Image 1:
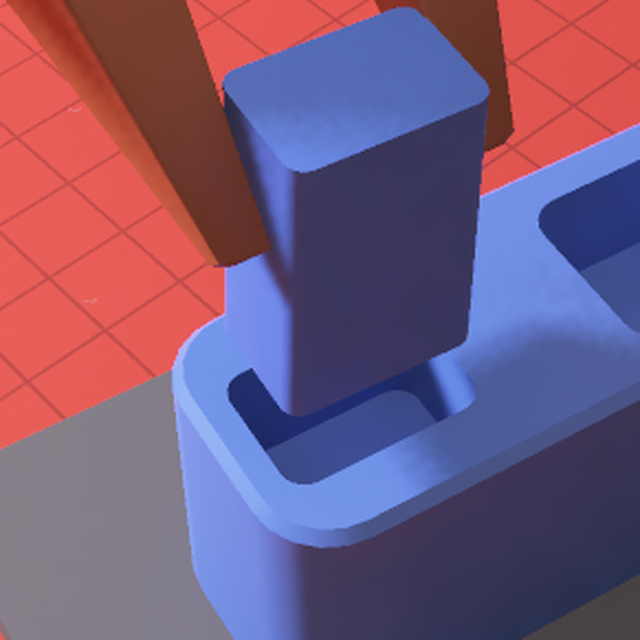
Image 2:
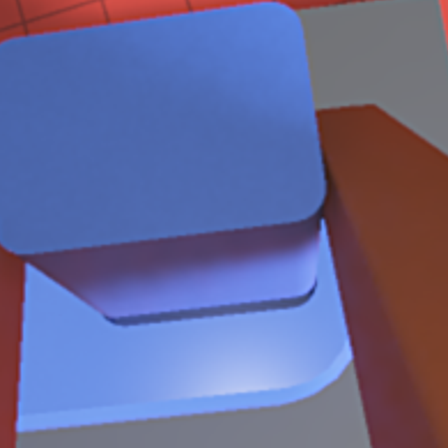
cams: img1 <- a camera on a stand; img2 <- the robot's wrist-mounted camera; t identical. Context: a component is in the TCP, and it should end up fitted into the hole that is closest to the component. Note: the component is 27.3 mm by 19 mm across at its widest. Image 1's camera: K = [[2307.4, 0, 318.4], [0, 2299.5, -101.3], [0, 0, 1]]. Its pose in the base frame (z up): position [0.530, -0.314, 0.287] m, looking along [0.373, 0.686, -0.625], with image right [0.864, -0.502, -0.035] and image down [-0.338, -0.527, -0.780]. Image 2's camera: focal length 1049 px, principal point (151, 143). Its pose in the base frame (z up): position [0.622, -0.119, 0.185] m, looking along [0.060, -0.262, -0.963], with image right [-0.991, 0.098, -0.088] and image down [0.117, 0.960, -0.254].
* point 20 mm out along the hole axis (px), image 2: (193, 210)
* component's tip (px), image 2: (196, 229)
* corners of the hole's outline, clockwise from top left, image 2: (86, 176), (299, 151), (320, 305), (99, 329)
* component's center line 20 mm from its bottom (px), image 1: (350, 221)
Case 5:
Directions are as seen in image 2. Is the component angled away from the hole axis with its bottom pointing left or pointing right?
right
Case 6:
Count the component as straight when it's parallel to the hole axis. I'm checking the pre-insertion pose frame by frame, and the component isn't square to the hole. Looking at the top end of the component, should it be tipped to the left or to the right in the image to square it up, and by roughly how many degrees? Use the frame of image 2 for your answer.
To the right, about 2.6°
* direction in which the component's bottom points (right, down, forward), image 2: [0.13, 0.28, 0.95]
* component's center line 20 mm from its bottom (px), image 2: (178, 190)
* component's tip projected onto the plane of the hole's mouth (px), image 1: (349, 386)
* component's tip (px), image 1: (346, 329)
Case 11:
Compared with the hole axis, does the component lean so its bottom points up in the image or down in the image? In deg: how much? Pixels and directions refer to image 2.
down, 1.4°
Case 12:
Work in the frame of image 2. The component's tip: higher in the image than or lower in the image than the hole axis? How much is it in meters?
lower, 0.0007 m
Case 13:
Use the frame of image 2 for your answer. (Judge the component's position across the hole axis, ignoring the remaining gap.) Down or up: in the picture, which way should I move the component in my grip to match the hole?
up
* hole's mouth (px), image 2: (200, 239)
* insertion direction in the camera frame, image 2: [0.09, 0.25, 0.96]
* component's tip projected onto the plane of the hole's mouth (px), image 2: (200, 244)
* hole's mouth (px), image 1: (351, 390)
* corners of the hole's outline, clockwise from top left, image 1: (217, 384), (403, 296), (487, 397), (294, 493)
